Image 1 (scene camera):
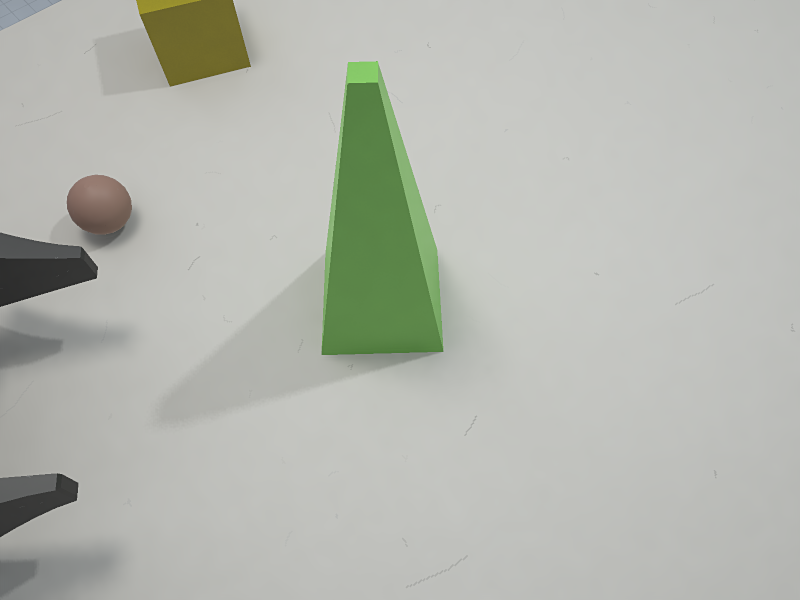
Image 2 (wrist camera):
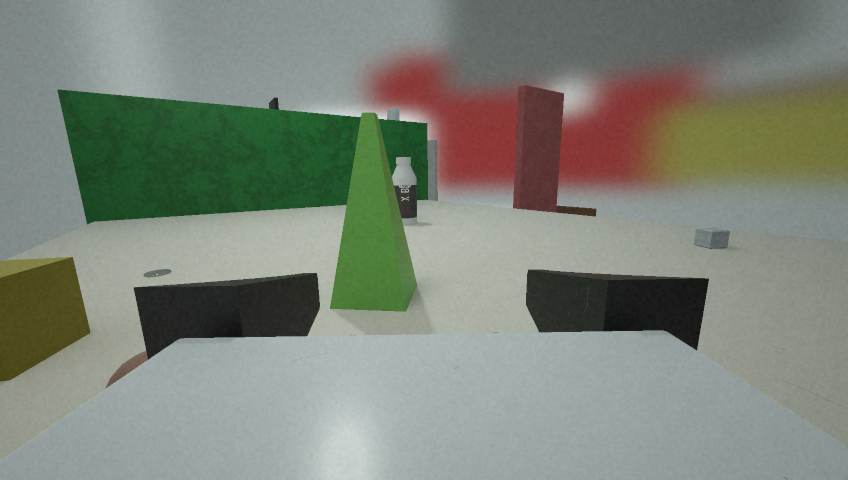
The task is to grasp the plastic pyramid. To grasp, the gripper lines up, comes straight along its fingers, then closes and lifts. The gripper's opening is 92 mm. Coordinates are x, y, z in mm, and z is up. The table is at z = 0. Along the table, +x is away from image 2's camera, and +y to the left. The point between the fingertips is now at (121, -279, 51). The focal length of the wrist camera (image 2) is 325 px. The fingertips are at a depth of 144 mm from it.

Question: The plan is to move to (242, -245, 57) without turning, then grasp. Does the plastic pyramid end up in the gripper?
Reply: Yes.

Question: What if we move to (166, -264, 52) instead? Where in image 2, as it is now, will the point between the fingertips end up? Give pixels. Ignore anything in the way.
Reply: (397, 261)

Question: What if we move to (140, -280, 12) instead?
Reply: (425, 347)
